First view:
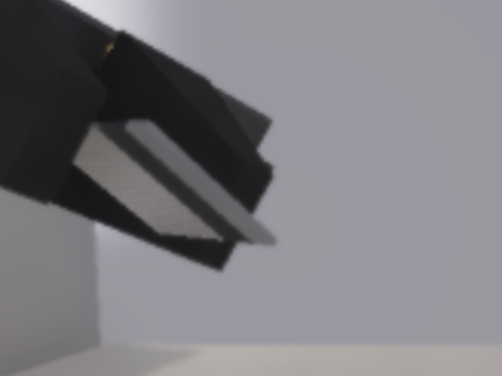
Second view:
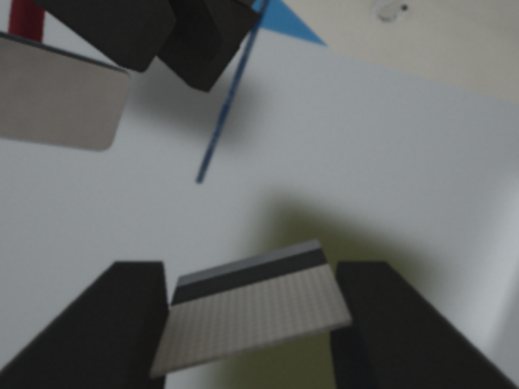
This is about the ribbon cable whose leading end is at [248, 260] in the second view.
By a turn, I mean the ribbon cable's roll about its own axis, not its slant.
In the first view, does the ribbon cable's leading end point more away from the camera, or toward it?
Toward
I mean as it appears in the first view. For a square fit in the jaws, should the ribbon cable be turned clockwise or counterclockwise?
Counterclockwise
